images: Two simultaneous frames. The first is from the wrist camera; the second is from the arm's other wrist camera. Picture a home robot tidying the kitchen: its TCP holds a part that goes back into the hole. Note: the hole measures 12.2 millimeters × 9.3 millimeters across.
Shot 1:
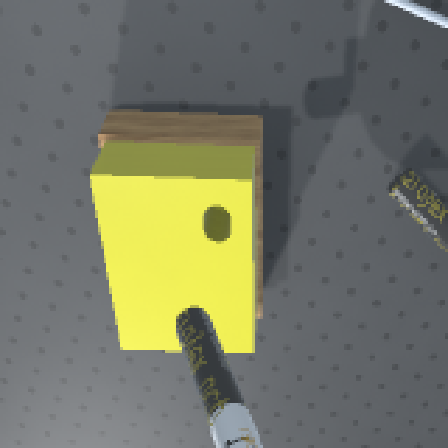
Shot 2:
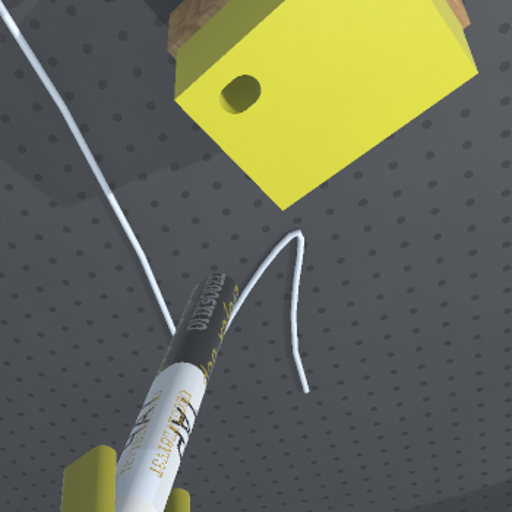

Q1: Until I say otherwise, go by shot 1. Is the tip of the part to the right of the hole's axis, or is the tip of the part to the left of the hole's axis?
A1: left
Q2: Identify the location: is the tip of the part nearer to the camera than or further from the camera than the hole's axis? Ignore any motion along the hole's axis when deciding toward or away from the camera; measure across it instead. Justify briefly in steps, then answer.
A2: Shot 1: tip at (193, 326), hole at (217, 224)
Shot 2: tip at (215, 293), hole at (240, 94)
Let g be the gap along the axis, d the offset away from shot 1's camera, and s the offset to the right in shot 1
s ≈ -1.9 mm
In shot 1 it looks 24.3 mm out along the axis: 0.44 g + 0.9 d + 0.01 s = 24.3
In shot 2 it looks 40.9 mm out along the axis: 0.5 g - 0.37 d - 0.78 s = 40.9
Solving: g = 72.6 mm, d = -8.5 mm
Final answer: nearer
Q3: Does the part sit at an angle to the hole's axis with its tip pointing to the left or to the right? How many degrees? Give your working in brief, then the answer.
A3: Tip at (193, 326)
30 mm back along its center line: (222, 402)
If it were straight, that would be at (179, 404)
The difference has a component of 41.5 px to the right
At about 4.6 px/mm, that's 41.5 / 4.6 = 9.0 mm
Its tail end leans asin(9.0 / 30) = 17° that way, so its tip points to the left
Final answer: 17° left
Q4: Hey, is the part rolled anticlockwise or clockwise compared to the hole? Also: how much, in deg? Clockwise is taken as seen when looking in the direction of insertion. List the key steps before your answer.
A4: Across its tip, its midline runs from (178, 329) to (208, 323)
Matched to the hole, that would run from (177, 328) to (208, 324)
So it's rolled about 2° anticlockwise
Final answer: 2° anticlockwise
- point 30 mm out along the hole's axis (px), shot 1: (209, 271)
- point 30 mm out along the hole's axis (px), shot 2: (242, 158)
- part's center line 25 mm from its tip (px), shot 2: (192, 350)
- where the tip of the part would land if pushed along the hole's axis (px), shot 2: (215, 116)
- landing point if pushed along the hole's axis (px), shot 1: (215, 196)
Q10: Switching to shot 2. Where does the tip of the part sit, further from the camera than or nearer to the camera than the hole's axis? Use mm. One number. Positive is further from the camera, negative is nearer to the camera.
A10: 5.8
